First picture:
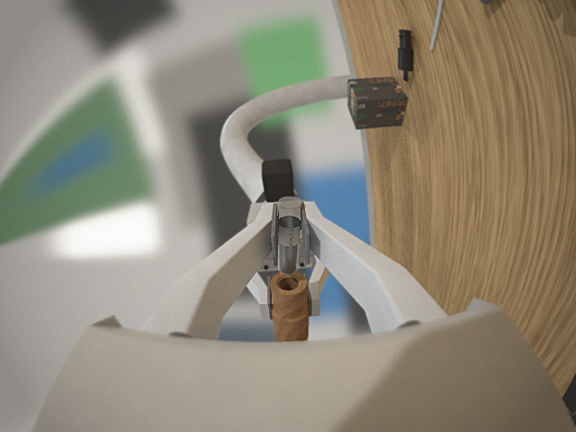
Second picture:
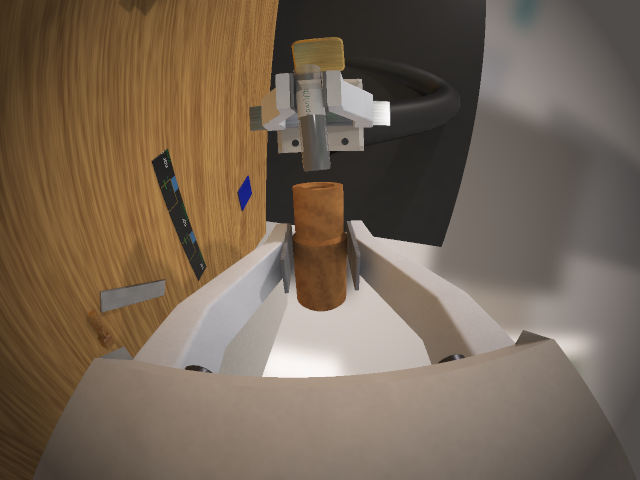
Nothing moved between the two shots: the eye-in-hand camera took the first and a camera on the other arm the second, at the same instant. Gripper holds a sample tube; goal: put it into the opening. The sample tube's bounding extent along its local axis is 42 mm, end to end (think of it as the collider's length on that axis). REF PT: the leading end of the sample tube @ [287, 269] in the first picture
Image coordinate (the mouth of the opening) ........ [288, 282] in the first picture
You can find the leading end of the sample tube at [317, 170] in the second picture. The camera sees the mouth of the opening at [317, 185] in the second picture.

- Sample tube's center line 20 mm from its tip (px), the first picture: [288, 240]
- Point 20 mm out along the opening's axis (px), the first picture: [286, 252]
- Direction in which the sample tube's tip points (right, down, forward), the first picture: [-0.03, 0.85, 0.53]
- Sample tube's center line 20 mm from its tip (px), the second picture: [312, 119]
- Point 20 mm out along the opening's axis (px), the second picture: [316, 135]
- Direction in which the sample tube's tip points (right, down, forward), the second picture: [0.10, 0.96, 0.25]
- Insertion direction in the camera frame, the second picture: [0.03, 0.93, 0.36]
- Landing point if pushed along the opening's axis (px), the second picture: [317, 186]
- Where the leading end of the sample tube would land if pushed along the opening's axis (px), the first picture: [288, 278]
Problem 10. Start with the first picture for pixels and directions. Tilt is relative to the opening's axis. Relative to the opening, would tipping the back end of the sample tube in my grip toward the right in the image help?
No
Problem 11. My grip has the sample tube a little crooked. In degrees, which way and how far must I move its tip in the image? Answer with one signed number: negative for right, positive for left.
-4°
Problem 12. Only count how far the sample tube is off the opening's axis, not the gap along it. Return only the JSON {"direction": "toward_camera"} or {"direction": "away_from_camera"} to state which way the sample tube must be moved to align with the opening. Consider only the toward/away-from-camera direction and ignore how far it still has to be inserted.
{"direction": "toward_camera"}
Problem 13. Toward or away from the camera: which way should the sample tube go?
Toward the camera
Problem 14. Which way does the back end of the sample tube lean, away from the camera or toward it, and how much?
Toward the camera, 6 degrees.
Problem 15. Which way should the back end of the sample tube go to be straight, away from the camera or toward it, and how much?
Away from the camera, 6 degrees.
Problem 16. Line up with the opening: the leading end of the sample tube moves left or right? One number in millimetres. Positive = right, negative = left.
0.1
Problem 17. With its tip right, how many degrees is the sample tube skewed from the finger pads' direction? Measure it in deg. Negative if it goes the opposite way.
-4
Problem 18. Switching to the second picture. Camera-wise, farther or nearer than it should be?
Nearer
